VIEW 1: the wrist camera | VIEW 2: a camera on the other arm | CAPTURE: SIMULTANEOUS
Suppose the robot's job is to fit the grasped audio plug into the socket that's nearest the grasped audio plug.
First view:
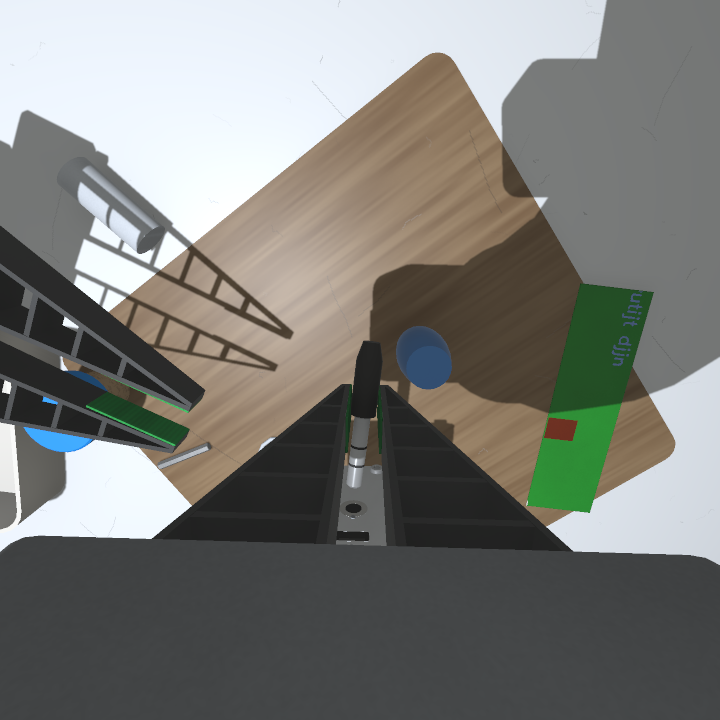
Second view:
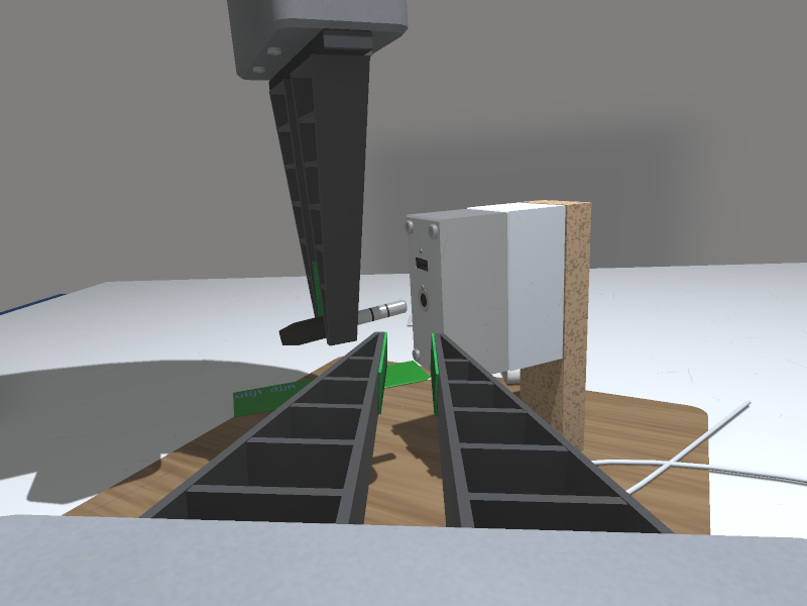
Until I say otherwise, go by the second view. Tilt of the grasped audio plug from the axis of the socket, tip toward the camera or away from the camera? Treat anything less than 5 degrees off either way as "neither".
Toward
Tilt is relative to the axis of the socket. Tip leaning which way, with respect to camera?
Toward the camera.
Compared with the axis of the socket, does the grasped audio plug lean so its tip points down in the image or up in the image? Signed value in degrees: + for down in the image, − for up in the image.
-5
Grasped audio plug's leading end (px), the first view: (353, 485)
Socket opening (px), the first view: (353, 508)
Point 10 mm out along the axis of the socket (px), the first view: (353, 486)
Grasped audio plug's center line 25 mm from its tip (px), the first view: (361, 426)
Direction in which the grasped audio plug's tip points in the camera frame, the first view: [-0.12, 0.98, 0.15]
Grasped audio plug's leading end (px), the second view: (405, 305)
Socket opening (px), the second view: (423, 300)
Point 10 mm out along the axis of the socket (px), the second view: (404, 303)
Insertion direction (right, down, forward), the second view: [0.91, -0.16, 0.38]
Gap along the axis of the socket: 9.6 mm
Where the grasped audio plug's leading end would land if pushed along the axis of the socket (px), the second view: (423, 302)
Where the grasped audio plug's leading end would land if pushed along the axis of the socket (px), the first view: (353, 506)
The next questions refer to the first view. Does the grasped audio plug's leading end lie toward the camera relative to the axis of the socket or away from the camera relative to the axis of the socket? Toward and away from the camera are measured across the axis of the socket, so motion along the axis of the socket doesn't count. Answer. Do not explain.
Away
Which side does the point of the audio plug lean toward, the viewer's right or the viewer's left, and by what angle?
The viewer's left, 6°
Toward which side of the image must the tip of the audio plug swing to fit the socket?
Right
